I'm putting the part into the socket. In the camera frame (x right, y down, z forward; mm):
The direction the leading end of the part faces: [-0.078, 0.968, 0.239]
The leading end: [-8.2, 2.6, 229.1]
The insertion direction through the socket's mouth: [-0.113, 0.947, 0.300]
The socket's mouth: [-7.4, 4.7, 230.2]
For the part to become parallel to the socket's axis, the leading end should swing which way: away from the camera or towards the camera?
Away
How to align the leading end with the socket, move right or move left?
Right
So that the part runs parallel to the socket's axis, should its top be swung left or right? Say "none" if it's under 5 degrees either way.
none
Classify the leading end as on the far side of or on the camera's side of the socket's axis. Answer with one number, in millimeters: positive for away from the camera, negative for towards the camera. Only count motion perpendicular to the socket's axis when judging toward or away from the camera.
0
